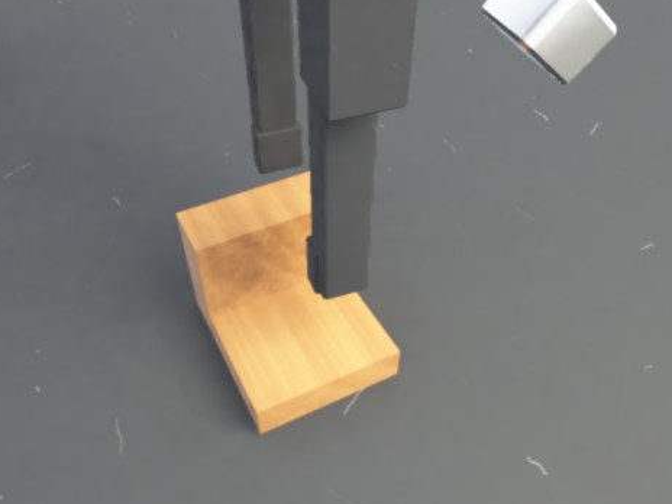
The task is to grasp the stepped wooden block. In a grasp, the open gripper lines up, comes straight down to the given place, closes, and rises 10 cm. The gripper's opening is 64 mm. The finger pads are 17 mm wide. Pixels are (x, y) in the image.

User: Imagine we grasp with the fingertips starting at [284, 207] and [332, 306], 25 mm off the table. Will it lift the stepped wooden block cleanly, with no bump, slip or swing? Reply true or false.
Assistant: true
